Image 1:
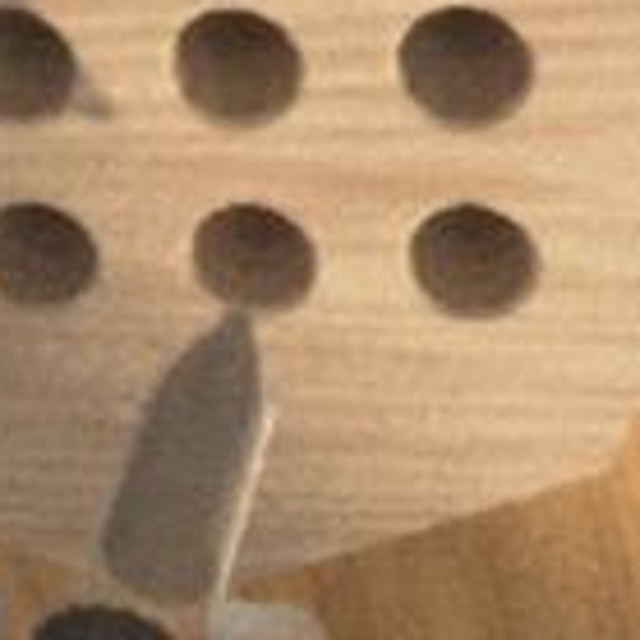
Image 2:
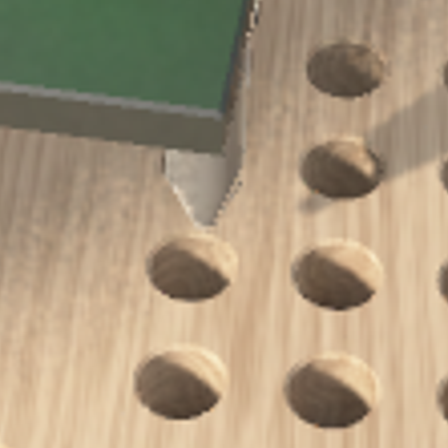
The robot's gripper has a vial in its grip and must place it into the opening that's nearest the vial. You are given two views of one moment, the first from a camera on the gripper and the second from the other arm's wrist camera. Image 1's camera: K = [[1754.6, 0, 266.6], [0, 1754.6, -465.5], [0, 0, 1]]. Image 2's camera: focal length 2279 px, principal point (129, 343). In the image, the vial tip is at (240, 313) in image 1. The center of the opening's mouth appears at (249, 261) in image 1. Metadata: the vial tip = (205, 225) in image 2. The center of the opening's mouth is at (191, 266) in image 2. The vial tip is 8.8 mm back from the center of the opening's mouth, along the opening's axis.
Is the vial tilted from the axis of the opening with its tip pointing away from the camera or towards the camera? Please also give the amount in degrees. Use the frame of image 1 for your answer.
towards, 2 degrees
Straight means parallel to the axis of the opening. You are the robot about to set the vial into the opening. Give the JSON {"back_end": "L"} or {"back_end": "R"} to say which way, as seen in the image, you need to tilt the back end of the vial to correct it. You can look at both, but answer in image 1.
{"back_end": "R"}
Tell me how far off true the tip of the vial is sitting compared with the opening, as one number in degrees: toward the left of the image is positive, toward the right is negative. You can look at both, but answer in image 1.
-7°
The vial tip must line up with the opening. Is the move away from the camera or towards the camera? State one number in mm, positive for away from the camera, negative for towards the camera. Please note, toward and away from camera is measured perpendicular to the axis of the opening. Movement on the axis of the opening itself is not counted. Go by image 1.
2
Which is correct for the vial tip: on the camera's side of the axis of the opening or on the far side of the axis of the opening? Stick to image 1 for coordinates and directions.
camera's side
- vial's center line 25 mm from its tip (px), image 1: (156, 562)
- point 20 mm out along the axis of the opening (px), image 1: (221, 434)
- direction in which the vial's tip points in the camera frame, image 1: [0.22, -0.29, 0.93]
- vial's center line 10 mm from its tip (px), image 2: (205, 167)
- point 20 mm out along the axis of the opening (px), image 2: (191, 165)
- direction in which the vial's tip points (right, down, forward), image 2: [0.02, 0.71, 0.70]
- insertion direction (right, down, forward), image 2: [0.02, 0.62, 0.79]
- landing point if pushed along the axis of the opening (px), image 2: (205, 268)
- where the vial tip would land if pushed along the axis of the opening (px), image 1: (251, 243)
